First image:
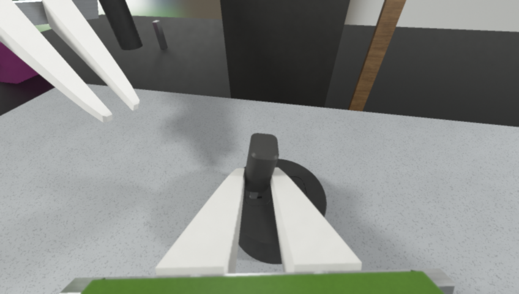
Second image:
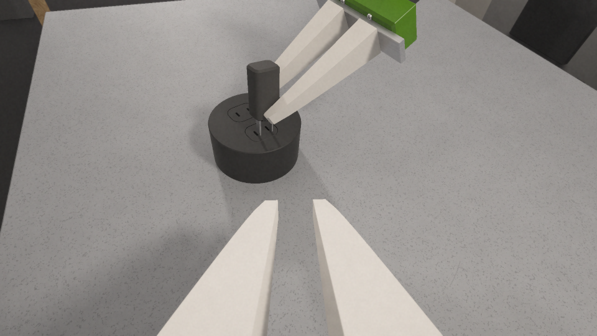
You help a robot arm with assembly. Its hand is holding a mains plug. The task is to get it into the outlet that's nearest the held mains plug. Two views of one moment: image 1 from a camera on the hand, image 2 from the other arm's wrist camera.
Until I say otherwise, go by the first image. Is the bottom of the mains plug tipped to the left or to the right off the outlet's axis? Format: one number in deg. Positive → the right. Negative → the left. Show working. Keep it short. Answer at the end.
Bottom at [253, 191]
50 mm back along its center line: [261, 157]
If it were straight, that would be at [251, 152]
The difference has a component of 10.2 px to the right
At about 1.35 px/mm, that's 10.2 / 1.35 = 7.6 mm
Its rear end leans asin(7.6 / 50) = 9° that way, so its bottom points to the left
So: -9
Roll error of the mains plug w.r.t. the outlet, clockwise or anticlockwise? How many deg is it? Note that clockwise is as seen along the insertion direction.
3° clockwise
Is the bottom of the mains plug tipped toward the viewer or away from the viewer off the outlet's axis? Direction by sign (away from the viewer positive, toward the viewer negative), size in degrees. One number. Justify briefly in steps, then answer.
If it were straight, the mains plug would be seen about 35° from end-on
It's seen about 31° from end-on
Its rear end leans 35 - 31 = 4° toward the viewer, so its bottom points away from the viewer
So: 4
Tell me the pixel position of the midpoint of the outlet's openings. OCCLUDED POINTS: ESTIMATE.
[257, 191]
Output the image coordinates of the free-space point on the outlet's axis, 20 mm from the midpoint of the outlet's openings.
[257, 177]
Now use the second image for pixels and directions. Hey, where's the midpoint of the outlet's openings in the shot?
[261, 130]
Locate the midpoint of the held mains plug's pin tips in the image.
[264, 132]
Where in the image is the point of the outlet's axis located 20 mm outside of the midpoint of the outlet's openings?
[261, 114]
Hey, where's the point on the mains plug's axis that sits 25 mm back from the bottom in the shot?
[264, 108]
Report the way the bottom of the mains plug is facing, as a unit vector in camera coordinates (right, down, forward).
[-0.05, 0.77, 0.63]
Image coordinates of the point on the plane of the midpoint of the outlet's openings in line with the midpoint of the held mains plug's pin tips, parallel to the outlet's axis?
[264, 133]
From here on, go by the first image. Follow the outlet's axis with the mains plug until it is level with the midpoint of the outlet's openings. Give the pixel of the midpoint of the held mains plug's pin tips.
[253, 192]
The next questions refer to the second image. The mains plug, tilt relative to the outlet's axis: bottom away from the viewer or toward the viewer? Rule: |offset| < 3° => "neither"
toward
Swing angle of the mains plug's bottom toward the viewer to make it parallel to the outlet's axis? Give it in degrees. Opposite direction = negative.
-10
